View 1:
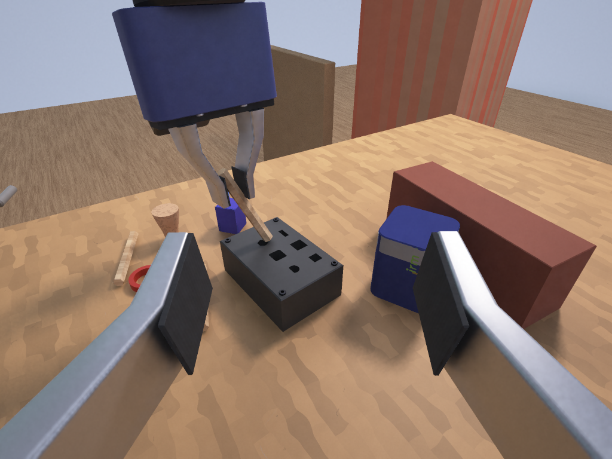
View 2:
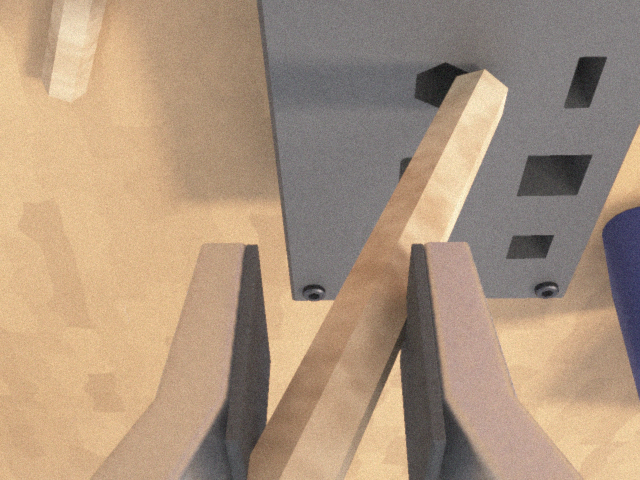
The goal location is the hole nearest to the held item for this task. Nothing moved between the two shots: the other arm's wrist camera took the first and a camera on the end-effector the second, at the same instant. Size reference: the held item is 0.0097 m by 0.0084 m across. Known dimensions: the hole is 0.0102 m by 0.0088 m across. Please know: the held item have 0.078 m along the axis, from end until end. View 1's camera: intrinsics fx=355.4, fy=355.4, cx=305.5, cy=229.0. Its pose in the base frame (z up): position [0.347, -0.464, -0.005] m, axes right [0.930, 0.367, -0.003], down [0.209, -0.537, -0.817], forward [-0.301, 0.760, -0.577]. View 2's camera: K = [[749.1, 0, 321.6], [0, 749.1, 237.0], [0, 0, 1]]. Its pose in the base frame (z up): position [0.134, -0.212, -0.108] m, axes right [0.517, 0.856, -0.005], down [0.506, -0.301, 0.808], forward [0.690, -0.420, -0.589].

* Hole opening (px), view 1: (262, 242)
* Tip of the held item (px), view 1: (268, 238)
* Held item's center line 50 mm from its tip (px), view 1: (239, 198)
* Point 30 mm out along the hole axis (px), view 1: (260, 214)
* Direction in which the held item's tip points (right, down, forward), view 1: [0.41, 0.68, 0.60]
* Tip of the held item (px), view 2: (480, 94)
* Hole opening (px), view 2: (442, 86)
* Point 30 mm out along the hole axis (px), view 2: (461, 233)
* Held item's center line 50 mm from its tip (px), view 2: (375, 308)
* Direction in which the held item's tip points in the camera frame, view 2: [0.39, -0.63, 0.67]
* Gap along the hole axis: 2.0 mm
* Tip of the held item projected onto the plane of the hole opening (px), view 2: (478, 85)
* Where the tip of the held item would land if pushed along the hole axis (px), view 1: (268, 240)
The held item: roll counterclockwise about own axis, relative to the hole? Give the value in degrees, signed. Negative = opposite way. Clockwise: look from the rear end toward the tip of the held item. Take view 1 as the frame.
-1
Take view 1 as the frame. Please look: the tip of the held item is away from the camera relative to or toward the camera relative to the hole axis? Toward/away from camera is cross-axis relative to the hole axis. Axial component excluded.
Away
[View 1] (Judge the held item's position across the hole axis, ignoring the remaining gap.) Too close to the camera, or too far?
Too far.
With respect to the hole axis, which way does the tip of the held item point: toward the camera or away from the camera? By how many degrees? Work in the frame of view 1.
Away, 2 deg
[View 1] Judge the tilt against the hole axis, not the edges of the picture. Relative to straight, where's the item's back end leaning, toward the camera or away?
It's leaning toward the camera.
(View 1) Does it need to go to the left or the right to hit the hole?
left
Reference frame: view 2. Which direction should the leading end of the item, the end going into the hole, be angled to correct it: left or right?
left
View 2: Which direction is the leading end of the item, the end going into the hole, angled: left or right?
right
